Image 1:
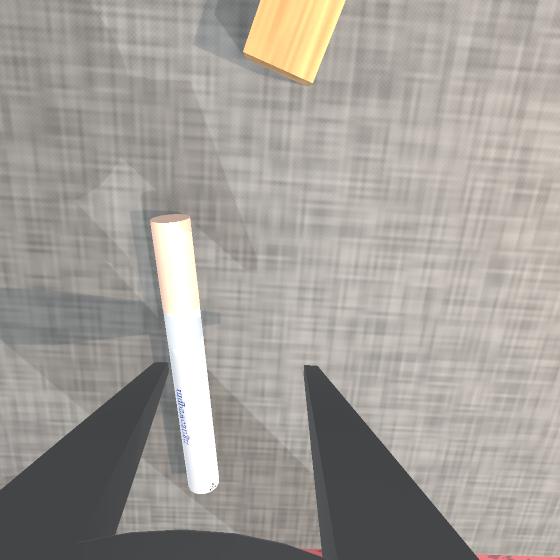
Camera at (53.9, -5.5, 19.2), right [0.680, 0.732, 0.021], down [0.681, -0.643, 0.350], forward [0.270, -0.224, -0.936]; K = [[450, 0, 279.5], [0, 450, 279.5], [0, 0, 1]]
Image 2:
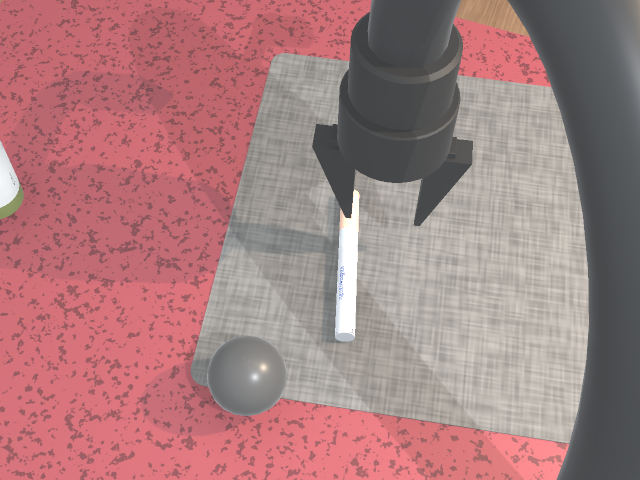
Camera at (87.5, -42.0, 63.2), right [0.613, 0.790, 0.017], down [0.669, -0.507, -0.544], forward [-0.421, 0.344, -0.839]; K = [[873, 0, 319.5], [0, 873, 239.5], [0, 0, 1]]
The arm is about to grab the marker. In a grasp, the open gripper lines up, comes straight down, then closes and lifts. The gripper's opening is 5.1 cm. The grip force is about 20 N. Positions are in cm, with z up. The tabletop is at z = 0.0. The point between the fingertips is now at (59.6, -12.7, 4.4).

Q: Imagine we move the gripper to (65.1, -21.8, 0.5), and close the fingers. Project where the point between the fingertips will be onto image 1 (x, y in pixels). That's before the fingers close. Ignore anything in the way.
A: (194, 494)

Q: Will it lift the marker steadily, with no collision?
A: No.

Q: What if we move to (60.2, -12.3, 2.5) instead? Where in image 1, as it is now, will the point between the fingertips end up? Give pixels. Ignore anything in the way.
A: (256, 347)

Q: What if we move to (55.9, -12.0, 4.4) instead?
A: (175, 290)

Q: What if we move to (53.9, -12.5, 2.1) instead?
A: (141, 242)
